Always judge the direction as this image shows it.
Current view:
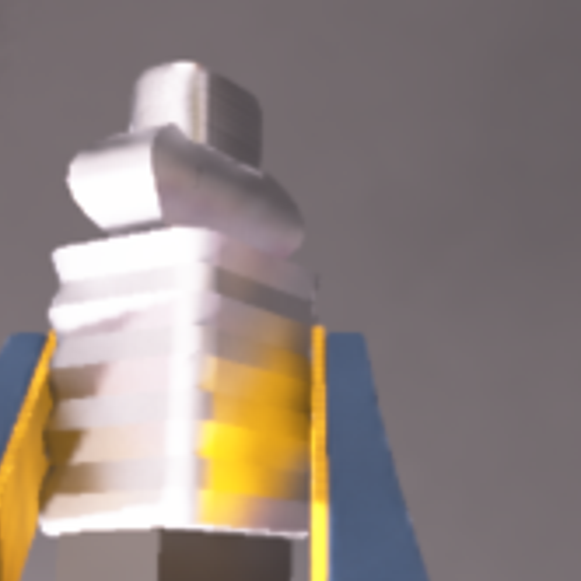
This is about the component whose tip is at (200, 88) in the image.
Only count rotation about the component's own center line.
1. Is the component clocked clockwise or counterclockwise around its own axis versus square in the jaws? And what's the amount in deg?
counterclockwise, 31.0 deg
